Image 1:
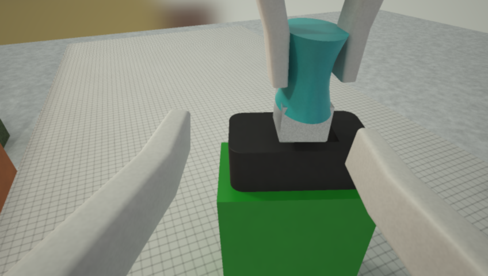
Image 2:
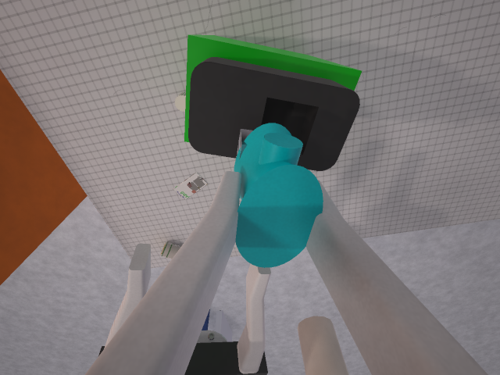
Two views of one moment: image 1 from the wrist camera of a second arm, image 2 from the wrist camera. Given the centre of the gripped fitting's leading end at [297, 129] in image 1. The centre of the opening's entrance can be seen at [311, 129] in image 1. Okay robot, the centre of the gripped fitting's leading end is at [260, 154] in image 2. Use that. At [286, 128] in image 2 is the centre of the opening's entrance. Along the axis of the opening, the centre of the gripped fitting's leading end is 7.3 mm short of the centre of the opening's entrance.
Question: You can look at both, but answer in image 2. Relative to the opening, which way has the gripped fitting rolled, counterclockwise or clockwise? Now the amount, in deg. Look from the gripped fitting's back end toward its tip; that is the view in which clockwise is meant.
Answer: 1° counterclockwise
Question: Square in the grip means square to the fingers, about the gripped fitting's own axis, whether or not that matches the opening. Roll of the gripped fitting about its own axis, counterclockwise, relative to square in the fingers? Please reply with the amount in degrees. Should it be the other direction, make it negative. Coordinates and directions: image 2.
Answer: -3
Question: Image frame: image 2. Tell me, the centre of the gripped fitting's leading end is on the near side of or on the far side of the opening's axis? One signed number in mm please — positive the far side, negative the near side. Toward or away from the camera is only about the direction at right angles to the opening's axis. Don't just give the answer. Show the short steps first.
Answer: Image 2: tip at [260, 154], opening at [286, 128]
Image 1: tip at [297, 129], opening at [311, 129]
Let g be the gap along the axis, d the offset away from image 2's camera, and s the offset to the right in image 2
s ≈ -13.8 mm
In image 2 it looks 5.1 mm out along the axis: 0.36 g + 0.92 d + 0.16 s = 5.1
In image 1 it looks -0.9 mm out along the axis: 0.85 g - 0.37 d + 0.37 s = -0.9
Solving: g = 7.2 mm, d = 5.1 mm
Answer: 5.1
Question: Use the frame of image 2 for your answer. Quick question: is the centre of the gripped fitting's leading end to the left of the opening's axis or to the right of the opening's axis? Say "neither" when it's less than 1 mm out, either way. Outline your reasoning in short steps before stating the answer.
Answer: Tip at [260, 154], opening at [286, 128]
Gap along the axis ≈ 7.3 mm
Pushed straight in, it lands at [259, 147]
Its miss has a component of 30.7 px left
Scale that way ≈ 2.23 px/mm
Offset = 30.7 / 2.23 = 13.8 mm
Answer: Left
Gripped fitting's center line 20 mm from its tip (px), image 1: [304, 90]
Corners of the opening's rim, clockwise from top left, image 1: [286, 119], [327, 118], [339, 141], [293, 142]
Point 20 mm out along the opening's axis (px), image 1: [316, 94]
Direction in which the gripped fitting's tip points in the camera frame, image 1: [-0.03, 0.83, 0.56]
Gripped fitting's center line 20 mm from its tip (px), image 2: [266, 177]
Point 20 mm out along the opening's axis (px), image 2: [294, 145]
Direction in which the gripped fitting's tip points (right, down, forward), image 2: [-0.05, -0.55, 0.83]
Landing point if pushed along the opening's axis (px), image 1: [296, 142]
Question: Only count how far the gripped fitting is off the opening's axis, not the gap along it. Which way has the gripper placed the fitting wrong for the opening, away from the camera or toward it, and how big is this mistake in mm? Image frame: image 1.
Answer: Toward the camera, 13.3 mm.
